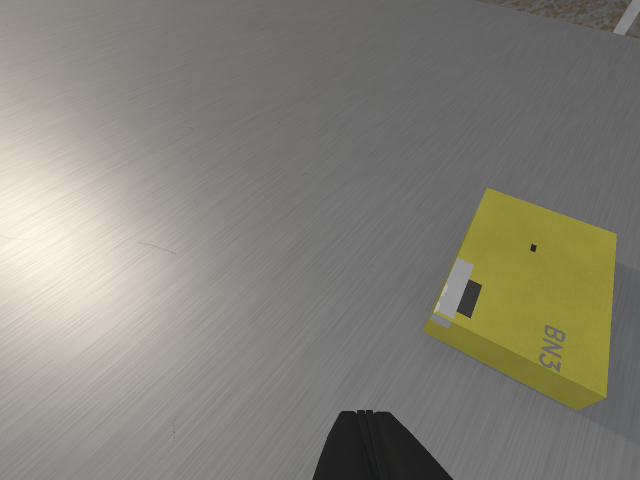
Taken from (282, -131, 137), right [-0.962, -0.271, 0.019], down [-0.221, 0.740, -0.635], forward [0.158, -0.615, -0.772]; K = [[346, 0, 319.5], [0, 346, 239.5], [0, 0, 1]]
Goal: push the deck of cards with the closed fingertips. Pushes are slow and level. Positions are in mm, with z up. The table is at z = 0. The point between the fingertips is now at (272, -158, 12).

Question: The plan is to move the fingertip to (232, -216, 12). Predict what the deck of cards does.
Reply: It slides along with almost no turn.
